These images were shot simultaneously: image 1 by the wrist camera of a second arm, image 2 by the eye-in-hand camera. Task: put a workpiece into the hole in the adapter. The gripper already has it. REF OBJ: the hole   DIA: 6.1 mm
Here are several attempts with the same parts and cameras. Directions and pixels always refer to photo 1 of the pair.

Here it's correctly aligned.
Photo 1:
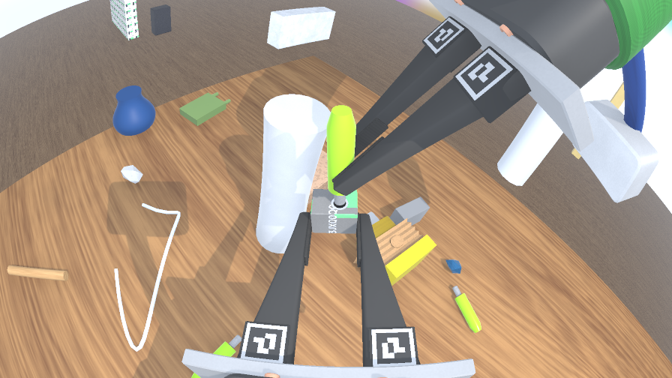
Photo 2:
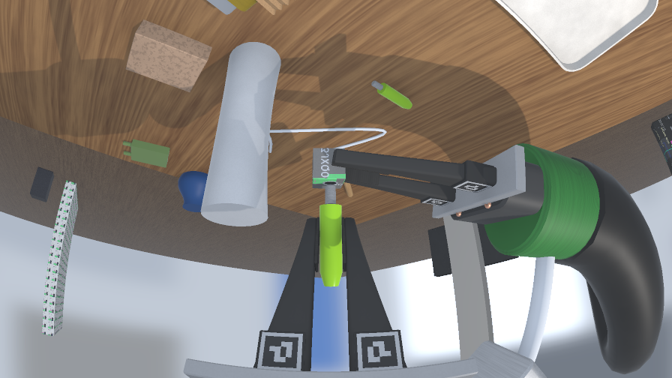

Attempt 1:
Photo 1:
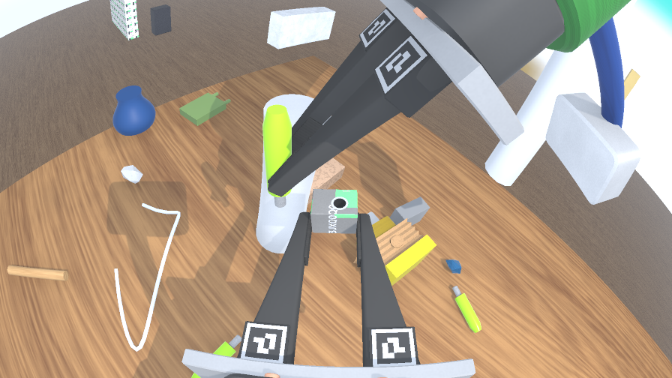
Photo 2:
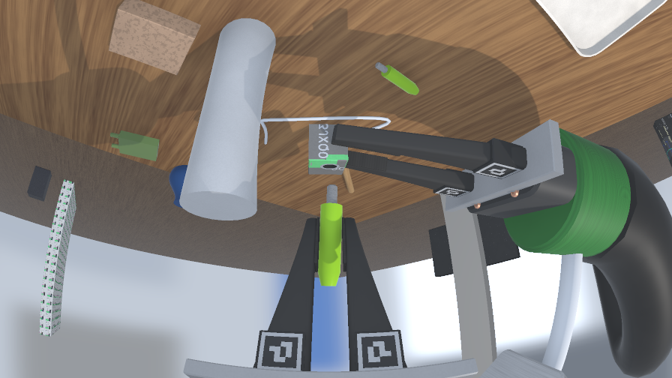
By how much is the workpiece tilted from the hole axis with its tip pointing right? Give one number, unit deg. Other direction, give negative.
-6
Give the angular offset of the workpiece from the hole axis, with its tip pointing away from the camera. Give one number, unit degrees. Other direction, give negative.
-2
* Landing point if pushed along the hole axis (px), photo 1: [280, 207]

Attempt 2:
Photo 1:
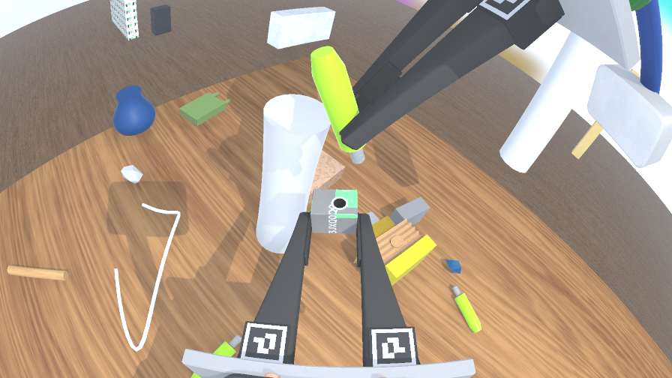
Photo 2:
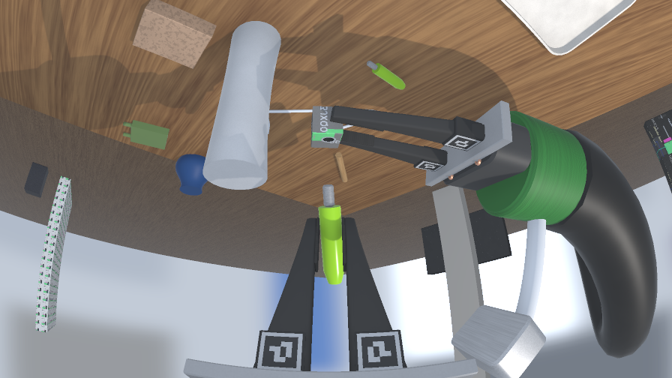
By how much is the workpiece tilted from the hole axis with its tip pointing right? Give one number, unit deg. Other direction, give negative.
16
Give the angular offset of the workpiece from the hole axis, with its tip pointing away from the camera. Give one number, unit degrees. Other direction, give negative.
6
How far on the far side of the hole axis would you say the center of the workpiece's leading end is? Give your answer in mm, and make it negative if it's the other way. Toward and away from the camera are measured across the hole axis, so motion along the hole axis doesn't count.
1
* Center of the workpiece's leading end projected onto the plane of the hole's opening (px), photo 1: [355, 201]
